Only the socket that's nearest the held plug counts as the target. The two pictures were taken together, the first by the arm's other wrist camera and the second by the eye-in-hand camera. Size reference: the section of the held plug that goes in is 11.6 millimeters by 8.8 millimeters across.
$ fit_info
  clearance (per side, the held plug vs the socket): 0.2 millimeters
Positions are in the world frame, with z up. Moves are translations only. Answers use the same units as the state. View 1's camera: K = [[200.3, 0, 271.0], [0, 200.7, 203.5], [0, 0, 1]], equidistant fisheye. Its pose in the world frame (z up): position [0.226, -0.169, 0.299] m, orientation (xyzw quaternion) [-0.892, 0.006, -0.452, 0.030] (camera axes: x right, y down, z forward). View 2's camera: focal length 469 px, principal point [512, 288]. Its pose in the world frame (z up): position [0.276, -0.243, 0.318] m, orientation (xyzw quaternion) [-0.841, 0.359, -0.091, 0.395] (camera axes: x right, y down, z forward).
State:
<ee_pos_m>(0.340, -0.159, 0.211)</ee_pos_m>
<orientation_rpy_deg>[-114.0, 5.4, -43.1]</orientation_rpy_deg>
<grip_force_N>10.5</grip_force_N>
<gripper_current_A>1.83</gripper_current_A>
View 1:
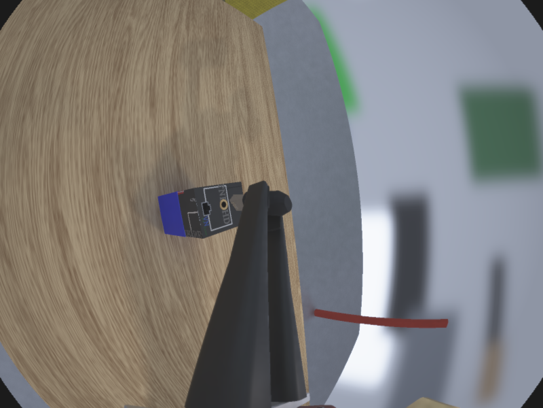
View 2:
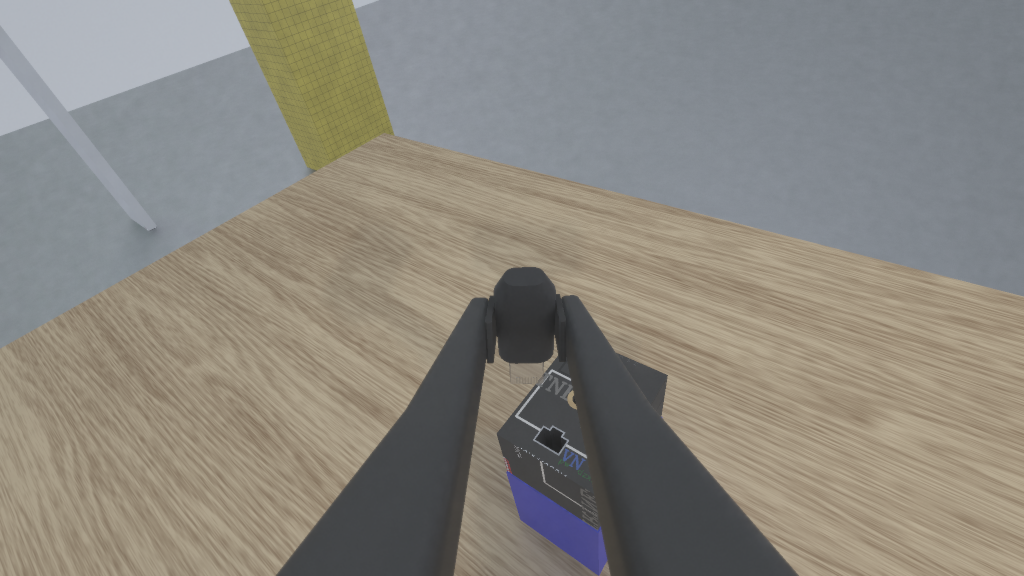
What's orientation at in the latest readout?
[-114.0, 5.4, -43.1]
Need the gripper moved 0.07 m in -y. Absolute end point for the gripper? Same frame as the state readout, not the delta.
(0.340, -0.229, 0.211)
